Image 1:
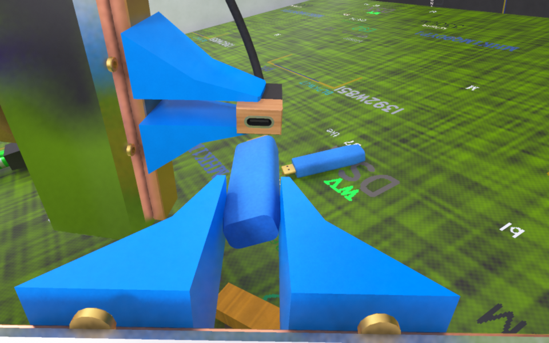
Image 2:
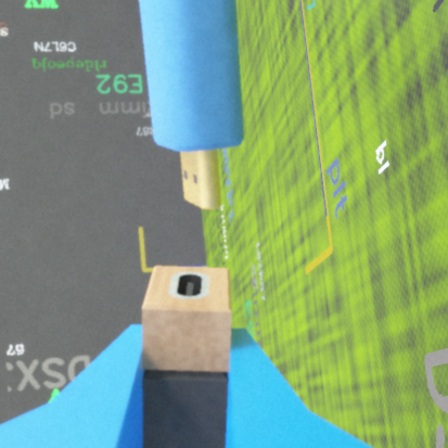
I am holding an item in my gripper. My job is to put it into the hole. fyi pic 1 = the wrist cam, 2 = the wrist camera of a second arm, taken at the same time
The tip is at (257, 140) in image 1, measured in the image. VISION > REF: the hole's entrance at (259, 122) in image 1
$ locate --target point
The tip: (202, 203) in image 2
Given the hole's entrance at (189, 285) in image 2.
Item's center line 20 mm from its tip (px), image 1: (255, 169)
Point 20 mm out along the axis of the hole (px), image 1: (256, 152)
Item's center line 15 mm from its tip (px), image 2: (191, 71)
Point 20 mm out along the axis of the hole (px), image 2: (193, 120)
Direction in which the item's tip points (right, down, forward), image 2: [0.07, 0.93, 0.36]
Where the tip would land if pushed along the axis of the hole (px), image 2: (200, 285)
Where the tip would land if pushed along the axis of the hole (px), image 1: (258, 125)
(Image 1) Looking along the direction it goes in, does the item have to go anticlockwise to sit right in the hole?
No
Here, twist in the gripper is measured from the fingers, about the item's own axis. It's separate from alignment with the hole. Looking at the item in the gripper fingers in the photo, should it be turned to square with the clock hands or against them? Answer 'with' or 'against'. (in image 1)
with
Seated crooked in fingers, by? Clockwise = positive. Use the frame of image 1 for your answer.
-21°
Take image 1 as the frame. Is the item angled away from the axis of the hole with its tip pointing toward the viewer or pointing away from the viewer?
Away
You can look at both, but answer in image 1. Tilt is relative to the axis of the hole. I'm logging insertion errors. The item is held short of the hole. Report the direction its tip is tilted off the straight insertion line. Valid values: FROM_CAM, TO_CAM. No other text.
FROM_CAM
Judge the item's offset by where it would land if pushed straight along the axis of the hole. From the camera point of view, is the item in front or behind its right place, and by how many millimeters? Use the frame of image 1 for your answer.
Behind, 1.4 mm
